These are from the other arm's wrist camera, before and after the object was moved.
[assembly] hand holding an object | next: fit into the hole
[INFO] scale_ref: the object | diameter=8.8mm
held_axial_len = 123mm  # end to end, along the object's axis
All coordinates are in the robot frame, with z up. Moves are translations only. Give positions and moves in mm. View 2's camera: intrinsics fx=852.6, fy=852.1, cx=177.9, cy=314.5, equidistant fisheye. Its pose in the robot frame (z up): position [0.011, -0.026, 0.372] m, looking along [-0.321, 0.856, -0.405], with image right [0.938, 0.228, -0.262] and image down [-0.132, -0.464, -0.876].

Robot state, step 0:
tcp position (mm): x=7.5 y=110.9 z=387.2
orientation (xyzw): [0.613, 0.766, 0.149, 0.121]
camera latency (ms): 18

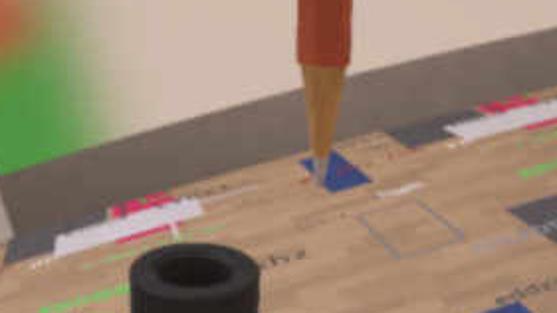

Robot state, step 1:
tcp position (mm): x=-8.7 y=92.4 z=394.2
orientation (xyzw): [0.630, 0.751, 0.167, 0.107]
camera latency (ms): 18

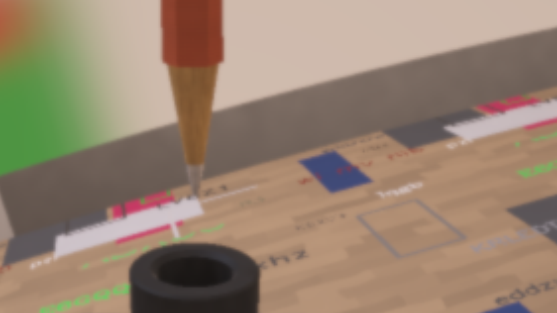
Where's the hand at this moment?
x=-8.7 y=92.4 z=394.2

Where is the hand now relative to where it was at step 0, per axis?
x=-16.2 y=-18.5 z=7.0

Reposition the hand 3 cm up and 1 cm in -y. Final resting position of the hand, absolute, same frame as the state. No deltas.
x=-8.7 y=82.4 z=424.2

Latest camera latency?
18 ms
